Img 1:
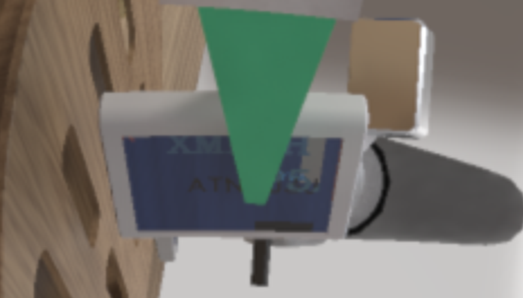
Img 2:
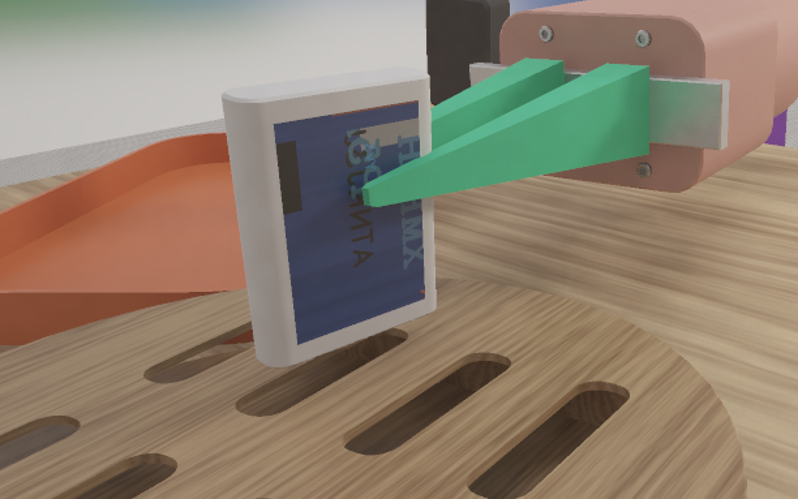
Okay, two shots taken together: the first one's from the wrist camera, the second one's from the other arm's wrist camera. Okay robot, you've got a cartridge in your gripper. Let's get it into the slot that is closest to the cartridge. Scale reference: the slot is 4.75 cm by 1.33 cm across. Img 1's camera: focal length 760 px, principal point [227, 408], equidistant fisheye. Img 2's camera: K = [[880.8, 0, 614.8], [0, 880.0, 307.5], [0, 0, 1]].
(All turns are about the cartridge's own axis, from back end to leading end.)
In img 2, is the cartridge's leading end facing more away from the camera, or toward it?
away
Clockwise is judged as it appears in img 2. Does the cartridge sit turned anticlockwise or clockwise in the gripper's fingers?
clockwise
